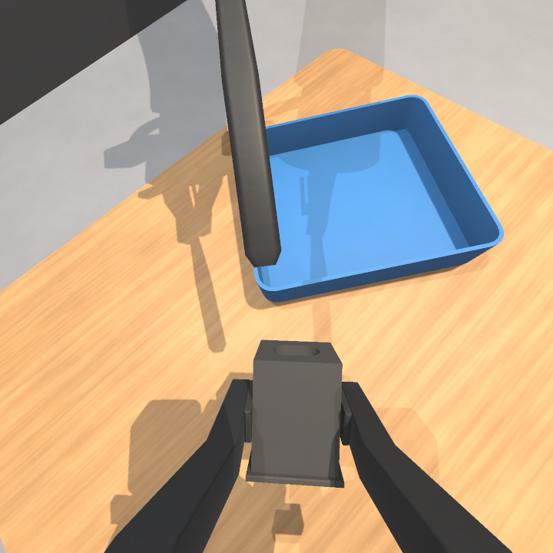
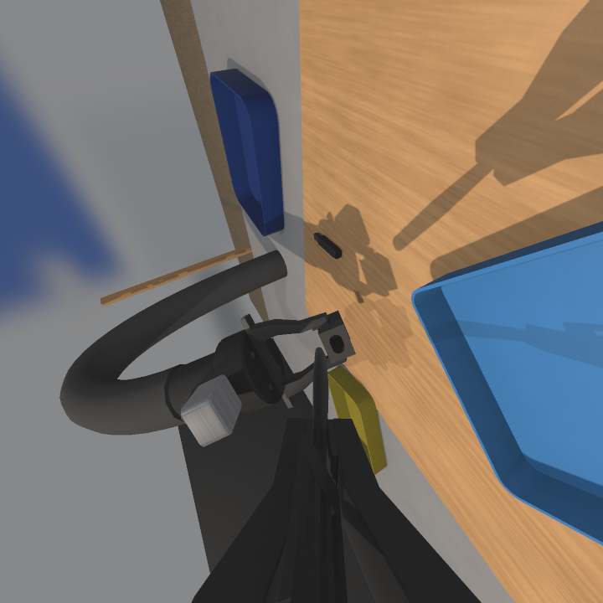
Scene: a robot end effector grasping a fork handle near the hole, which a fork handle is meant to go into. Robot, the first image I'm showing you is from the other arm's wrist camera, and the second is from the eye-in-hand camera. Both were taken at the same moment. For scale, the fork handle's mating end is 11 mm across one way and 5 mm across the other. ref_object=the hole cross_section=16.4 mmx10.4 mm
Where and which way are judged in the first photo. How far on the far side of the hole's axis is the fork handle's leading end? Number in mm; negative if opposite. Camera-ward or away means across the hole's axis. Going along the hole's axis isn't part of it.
-11.5
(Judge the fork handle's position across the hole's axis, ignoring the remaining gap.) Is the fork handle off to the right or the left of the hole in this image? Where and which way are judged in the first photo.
The left
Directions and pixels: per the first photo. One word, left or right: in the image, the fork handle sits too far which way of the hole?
left
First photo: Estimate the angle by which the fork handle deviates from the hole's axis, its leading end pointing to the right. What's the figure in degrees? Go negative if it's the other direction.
9
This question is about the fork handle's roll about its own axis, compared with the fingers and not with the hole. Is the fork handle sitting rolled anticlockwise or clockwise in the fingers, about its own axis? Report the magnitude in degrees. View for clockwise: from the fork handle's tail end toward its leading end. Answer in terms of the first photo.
28° anticlockwise
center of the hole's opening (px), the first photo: (296, 350)
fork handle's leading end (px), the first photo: (265, 266)
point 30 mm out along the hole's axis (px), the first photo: (298, 265)
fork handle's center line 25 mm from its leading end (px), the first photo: (254, 182)
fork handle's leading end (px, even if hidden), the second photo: (321, 353)
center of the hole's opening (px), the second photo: (337, 344)
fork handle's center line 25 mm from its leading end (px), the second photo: (320, 364)
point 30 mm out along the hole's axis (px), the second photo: (342, 360)
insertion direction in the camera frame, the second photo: [0.01, -0.21, 0.98]
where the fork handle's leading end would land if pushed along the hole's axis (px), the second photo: (318, 338)
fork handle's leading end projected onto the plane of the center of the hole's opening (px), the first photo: (263, 361)
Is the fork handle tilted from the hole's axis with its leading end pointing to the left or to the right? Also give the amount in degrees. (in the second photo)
2° right
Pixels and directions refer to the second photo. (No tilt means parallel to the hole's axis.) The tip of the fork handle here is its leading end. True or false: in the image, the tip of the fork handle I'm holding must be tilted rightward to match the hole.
False
